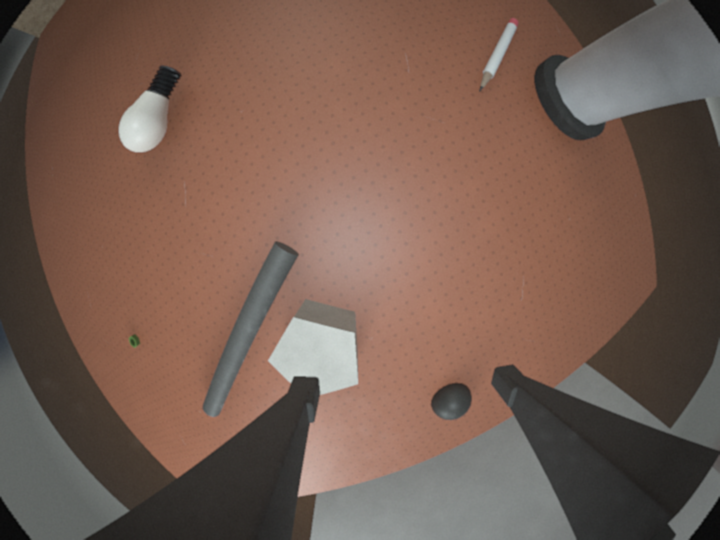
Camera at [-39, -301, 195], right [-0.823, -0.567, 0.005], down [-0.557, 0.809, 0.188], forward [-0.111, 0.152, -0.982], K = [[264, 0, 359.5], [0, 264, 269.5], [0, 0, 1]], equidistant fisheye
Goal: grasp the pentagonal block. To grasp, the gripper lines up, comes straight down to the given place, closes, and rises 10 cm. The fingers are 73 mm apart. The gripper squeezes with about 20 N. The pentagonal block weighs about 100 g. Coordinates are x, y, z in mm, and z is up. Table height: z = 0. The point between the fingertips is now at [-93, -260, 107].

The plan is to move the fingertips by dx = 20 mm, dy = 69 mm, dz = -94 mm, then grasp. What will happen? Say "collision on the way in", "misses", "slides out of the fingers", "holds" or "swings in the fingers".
holds

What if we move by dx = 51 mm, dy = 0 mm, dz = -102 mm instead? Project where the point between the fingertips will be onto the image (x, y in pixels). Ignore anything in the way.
[329, 267]

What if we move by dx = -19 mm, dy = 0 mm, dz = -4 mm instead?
[442, 395]

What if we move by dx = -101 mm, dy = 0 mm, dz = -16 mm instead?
[522, 425]

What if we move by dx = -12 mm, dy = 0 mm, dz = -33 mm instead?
[417, 358]

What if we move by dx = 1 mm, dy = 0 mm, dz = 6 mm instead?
[411, 391]

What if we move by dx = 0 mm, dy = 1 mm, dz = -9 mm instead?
[405, 373]

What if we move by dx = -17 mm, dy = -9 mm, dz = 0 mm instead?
[455, 385]

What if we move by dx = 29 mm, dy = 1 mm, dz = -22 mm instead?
[351, 330]
